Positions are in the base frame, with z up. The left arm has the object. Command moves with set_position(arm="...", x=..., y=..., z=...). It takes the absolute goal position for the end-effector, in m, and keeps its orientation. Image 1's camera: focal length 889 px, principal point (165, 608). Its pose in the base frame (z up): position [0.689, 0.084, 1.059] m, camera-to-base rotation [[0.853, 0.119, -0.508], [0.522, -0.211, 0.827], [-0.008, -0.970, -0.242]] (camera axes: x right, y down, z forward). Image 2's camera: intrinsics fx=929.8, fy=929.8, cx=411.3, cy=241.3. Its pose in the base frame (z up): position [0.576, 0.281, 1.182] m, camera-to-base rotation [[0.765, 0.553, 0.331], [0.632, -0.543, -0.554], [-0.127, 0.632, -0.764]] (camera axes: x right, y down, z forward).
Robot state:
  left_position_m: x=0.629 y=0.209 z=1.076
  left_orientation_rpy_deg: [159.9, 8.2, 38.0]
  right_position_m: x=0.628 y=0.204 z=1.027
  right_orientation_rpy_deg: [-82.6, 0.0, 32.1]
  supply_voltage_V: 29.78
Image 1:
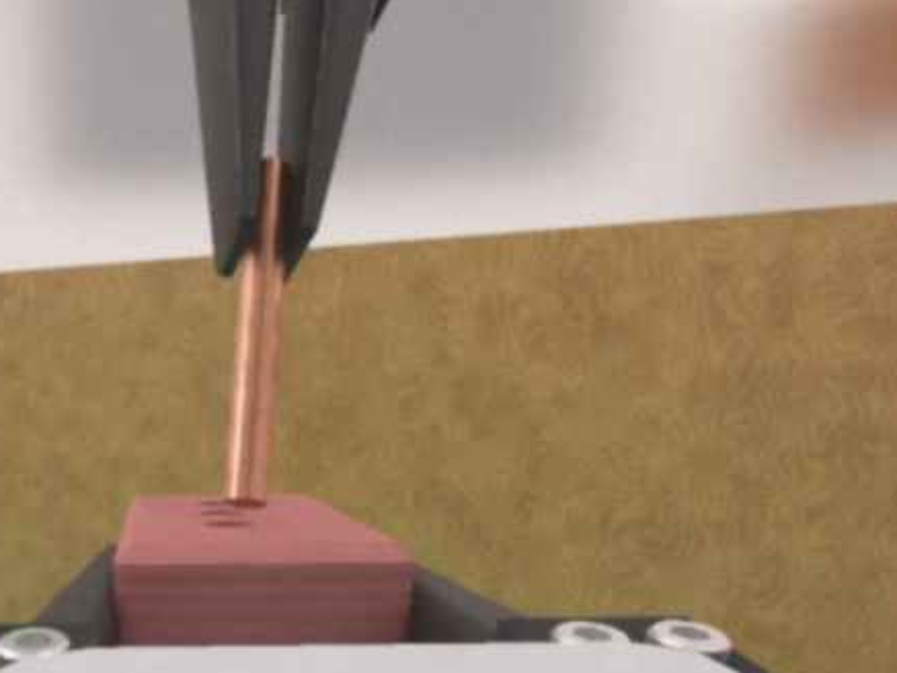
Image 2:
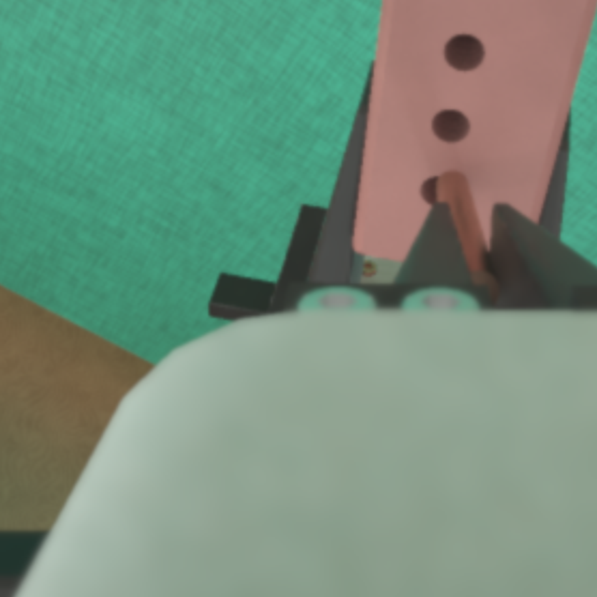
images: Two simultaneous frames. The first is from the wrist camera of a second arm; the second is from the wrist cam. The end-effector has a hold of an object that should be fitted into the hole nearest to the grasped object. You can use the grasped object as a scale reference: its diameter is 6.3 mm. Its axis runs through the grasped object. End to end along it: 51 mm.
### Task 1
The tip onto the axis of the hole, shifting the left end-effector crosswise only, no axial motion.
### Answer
set_position(arm="left", x=0.629, y=0.205, z=1.076)

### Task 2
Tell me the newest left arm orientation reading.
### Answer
[159.9, 8.2, 38.0]
